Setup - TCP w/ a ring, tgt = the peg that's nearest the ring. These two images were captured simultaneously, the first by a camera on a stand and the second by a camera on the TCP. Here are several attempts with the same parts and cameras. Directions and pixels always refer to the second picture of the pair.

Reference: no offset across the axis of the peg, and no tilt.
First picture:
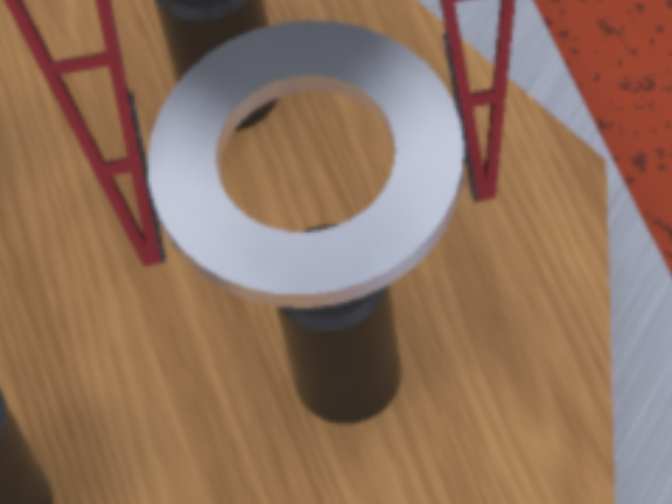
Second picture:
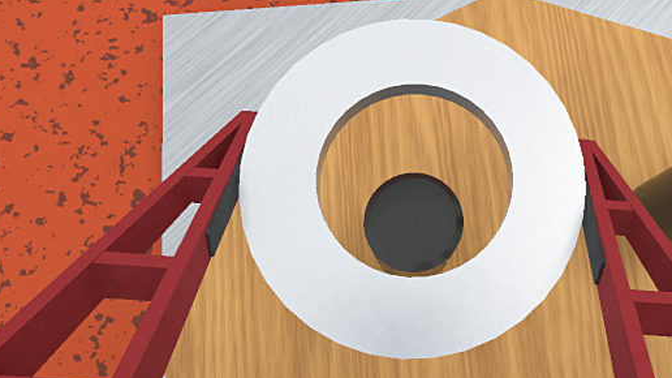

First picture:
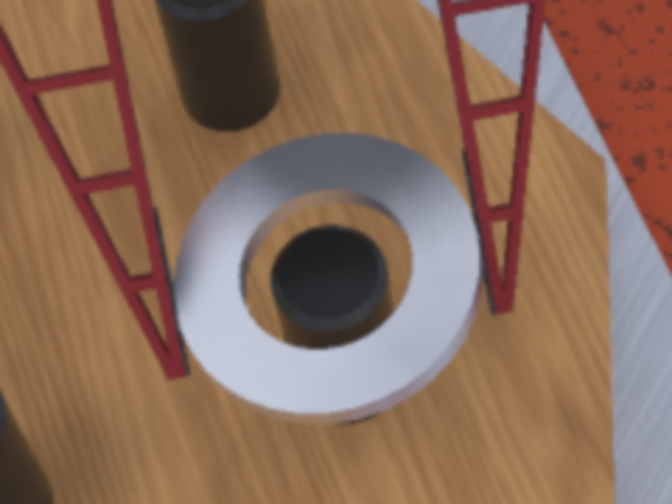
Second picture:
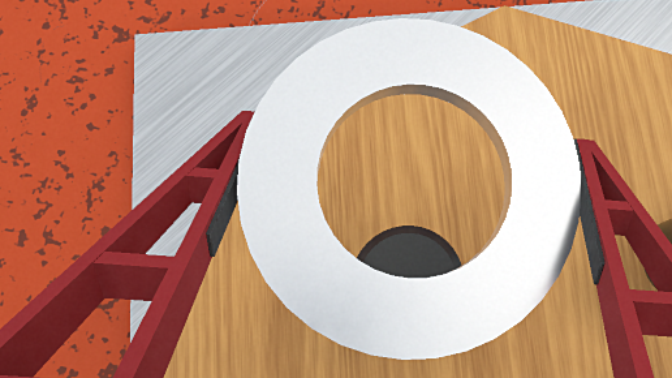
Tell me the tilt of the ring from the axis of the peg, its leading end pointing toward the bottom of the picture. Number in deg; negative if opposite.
-1

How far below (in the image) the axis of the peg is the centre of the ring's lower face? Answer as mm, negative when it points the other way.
-16.7

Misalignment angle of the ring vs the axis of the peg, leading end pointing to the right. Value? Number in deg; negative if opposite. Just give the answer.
-6

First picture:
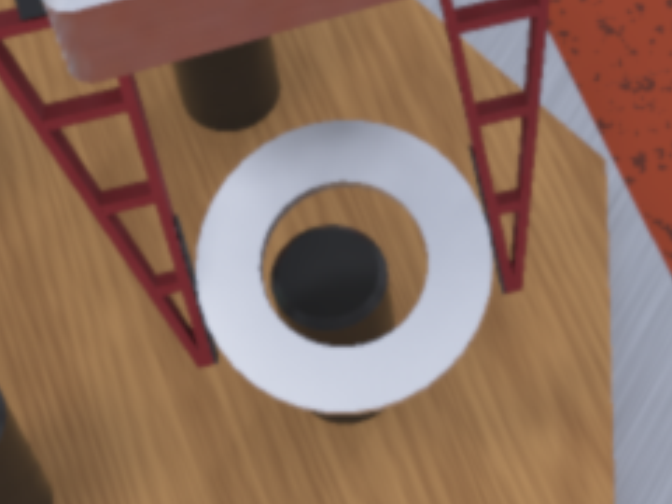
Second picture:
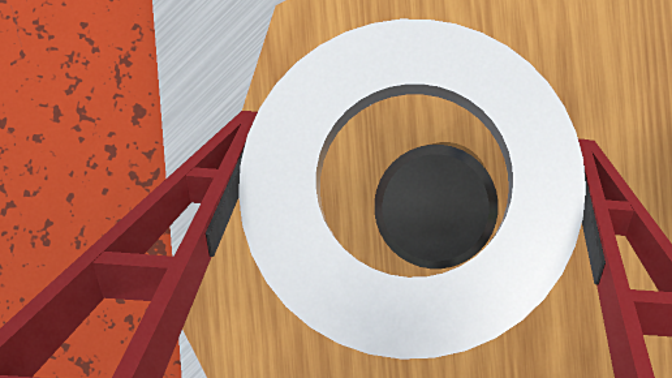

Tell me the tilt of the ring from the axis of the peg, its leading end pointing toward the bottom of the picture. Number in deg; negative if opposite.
16

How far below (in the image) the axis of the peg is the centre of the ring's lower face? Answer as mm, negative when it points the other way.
-5.8

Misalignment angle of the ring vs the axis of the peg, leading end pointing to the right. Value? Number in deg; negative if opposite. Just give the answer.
-5

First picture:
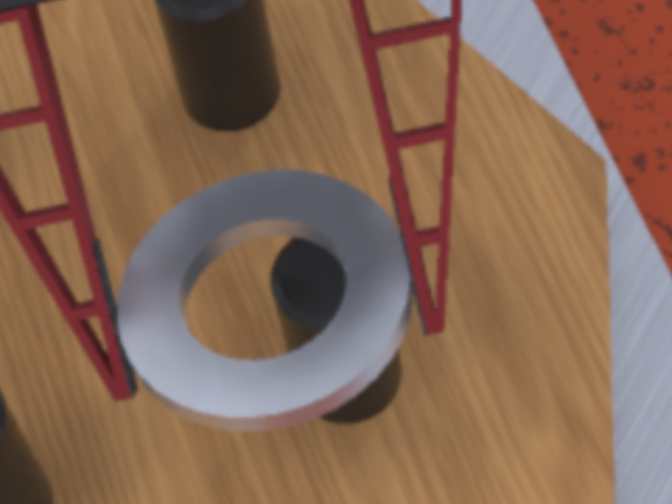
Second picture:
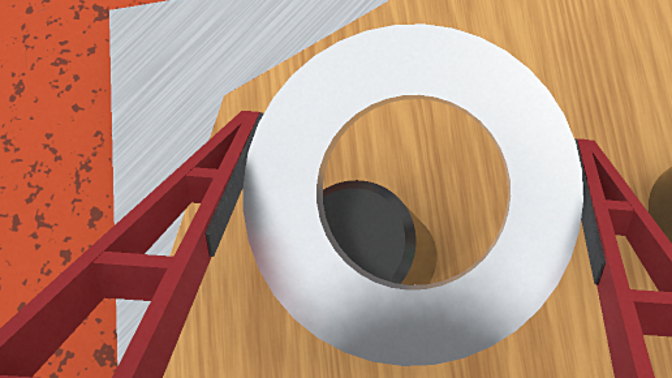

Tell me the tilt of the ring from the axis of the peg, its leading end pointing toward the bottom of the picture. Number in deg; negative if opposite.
-9

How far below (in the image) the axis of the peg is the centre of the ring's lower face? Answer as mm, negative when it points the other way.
-8.8

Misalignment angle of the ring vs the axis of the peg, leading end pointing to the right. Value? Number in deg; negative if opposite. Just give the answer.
-4
